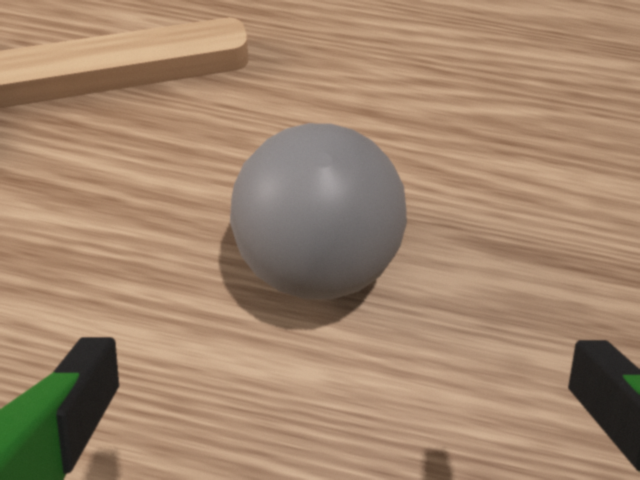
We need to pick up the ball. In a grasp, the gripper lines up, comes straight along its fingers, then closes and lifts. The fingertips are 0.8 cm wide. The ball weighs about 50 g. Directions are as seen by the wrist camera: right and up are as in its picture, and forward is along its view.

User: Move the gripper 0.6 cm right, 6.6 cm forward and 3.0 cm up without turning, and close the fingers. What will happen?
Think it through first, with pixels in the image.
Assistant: Open fingertips: (215, 212) and (495, 217)
Their height above the table: 3.3 cm
Way in: clear.
The fingers overlap it by 1.9 cm from their tips.
Width at the pads: 5.1 cm
Once gripped, the pads press on it about 20° from head-on.
Weight: about 50 g
Center of mass: (318, 212)
The pads can hold that.
Answer: It's held firmly, and lifts cleanly.

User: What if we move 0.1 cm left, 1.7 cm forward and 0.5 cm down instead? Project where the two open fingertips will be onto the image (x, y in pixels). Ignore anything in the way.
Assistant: (142, 369) and (534, 370)
